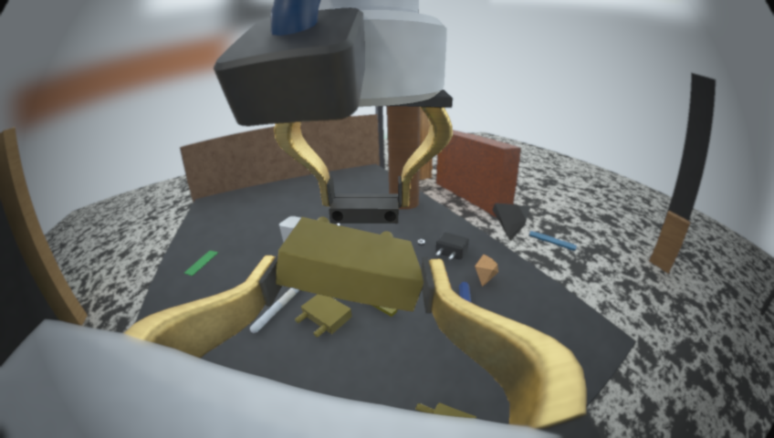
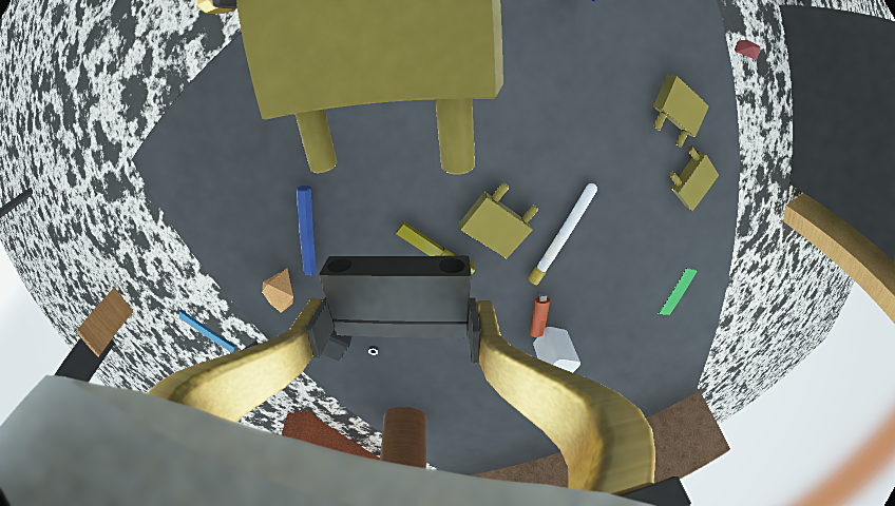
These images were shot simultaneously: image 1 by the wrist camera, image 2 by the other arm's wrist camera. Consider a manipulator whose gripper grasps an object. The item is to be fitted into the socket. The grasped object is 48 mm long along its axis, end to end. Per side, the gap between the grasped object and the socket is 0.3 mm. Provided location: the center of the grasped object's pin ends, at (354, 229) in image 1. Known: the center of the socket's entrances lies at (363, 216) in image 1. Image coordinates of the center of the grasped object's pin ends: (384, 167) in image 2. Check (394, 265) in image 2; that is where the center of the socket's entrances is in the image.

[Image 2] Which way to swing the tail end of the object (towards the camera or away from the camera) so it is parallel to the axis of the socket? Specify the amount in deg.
Away, 7°
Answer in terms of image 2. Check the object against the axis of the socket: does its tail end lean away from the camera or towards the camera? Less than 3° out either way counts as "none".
Towards
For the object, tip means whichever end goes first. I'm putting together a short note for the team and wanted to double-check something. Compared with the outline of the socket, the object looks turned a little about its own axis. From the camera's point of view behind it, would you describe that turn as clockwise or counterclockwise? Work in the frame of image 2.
Clockwise
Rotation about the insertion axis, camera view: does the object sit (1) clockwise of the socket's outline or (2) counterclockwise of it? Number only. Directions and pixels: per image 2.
1
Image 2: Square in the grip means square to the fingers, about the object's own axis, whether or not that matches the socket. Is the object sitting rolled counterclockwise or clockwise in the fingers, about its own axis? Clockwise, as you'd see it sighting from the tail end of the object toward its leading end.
Clockwise
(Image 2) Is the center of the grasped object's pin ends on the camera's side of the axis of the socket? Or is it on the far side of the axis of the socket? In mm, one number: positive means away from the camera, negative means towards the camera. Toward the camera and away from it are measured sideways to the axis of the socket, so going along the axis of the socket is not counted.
-7.4
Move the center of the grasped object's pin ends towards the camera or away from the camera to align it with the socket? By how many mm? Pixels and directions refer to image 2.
Away, 7.4 mm
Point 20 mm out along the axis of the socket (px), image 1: (360, 233)
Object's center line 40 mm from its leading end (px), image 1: (349, 272)
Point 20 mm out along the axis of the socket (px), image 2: (387, 195)
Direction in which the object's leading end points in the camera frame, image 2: [0.07, 0.77, 0.64]
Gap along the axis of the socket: 29.1 mm
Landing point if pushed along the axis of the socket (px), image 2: (395, 281)
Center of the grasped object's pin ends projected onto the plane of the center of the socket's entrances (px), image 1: (360, 204)
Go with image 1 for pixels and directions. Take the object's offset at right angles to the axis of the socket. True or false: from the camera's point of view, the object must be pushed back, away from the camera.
True
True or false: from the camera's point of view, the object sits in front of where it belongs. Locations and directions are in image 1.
True
